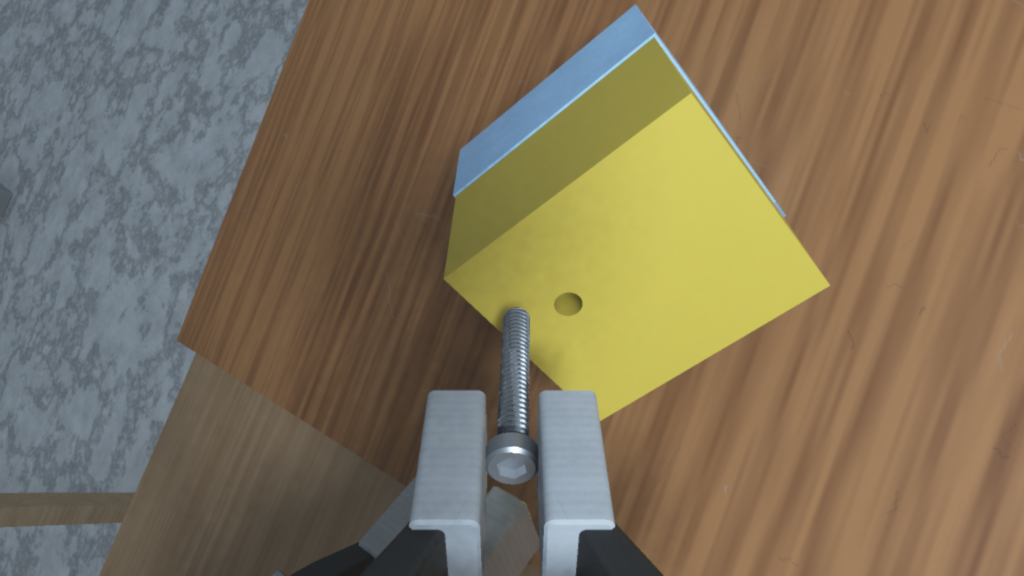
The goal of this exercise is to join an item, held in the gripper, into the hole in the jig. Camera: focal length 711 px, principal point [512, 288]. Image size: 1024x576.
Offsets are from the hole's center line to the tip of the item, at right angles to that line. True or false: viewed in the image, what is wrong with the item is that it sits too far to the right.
False
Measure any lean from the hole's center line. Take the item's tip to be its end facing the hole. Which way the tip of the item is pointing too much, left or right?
It points too much to the right.
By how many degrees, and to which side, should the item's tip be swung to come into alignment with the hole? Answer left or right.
1.5 degrees, left
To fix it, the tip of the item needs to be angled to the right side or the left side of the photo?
It needs to be angled to the left side.
